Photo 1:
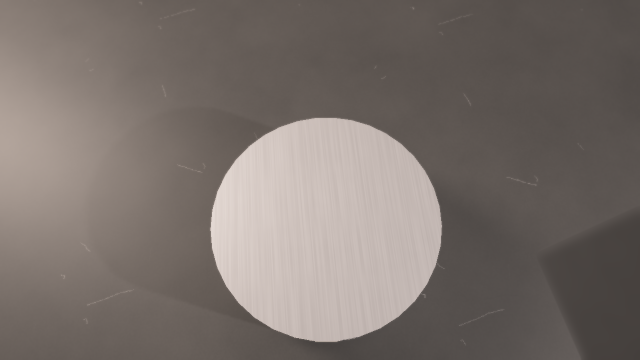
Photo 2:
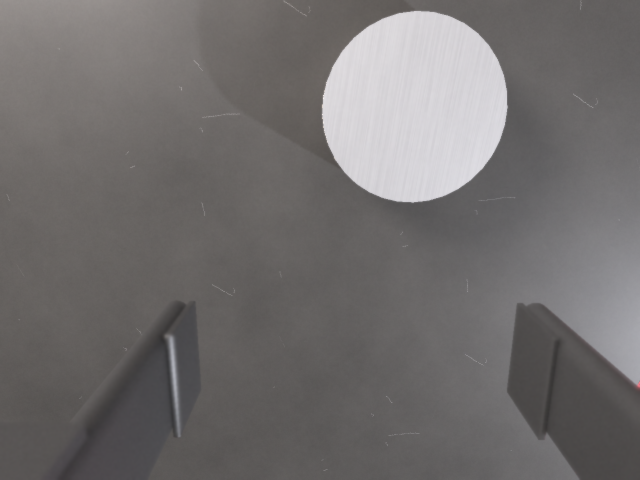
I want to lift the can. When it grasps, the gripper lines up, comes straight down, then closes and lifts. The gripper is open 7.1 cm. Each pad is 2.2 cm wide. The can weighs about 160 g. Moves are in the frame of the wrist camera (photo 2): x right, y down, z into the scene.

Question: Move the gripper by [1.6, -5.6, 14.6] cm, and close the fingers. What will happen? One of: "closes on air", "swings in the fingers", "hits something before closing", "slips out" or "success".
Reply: hits something before closing

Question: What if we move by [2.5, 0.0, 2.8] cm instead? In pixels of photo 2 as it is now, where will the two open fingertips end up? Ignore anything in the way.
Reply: [311, 324] and [560, 325]

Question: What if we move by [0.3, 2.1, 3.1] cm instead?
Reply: [236, 392] and [479, 394]

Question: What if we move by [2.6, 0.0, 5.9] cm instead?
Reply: [315, 308] and [517, 309]

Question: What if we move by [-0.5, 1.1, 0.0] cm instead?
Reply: [178, 392] and [491, 394]

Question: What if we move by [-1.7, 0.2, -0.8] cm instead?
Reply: [108, 362] and [446, 364]
